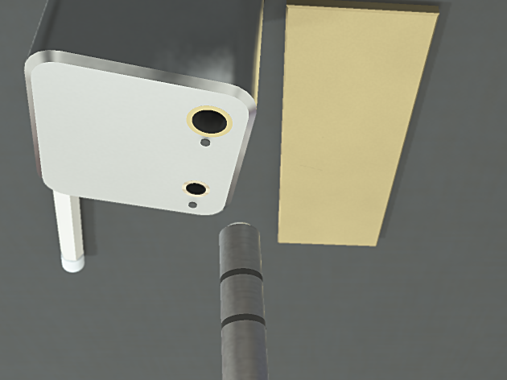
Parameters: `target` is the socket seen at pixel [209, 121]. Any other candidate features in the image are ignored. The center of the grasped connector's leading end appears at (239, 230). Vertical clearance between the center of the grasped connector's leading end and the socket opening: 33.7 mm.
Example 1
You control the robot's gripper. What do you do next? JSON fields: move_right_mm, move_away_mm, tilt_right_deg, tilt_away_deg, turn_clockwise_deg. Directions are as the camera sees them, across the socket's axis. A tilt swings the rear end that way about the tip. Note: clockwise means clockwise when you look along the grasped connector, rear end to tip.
{"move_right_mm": -7.1, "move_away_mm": 12.9, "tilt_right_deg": -6, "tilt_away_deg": 2, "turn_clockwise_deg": 0}

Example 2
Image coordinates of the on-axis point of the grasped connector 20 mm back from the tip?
(244, 346)

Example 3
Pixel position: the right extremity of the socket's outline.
(227, 123)

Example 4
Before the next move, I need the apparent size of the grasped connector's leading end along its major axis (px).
28 px

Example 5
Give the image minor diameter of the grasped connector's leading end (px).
16 px

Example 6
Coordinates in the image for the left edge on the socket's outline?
(191, 119)

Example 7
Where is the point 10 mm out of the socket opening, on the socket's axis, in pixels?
(204, 160)

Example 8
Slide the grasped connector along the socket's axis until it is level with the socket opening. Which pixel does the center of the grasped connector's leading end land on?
(250, 79)

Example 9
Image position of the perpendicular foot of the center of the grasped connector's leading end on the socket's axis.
(192, 266)

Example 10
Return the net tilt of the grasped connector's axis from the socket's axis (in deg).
6°
